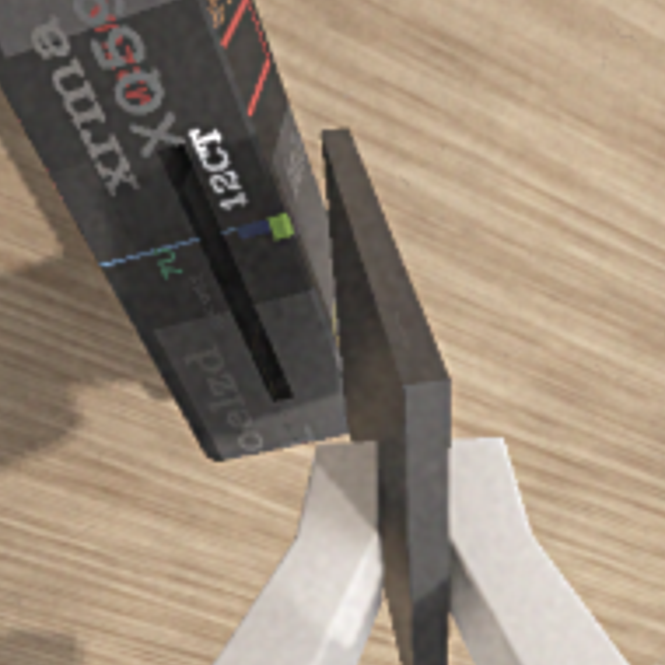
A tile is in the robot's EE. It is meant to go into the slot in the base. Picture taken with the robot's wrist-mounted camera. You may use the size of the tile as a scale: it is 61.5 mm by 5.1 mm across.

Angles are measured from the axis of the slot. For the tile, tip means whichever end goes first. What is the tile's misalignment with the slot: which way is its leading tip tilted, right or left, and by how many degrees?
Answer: Left, 9 degrees
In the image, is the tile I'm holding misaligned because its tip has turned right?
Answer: No
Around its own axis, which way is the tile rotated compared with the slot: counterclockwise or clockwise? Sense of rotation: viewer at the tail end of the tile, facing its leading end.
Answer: Clockwise
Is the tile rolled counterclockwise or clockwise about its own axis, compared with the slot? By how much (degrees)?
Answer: 14 degrees clockwise
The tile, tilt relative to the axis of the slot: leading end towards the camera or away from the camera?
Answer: Away
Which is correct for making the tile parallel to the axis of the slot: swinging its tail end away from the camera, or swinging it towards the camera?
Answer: Away
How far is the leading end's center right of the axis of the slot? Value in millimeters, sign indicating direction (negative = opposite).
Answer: 22.9
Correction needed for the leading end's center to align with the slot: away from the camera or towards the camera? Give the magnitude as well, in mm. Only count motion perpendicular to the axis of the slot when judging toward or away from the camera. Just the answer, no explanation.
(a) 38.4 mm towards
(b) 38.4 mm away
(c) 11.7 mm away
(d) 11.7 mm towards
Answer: c
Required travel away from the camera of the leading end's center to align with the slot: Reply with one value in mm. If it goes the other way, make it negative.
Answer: 11.7
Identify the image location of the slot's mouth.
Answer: x=233, y=287
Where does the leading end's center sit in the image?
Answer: x=346, y=288
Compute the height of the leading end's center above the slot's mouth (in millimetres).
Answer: 9.9
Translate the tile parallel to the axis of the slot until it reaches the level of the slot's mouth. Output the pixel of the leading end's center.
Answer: x=349, y=263
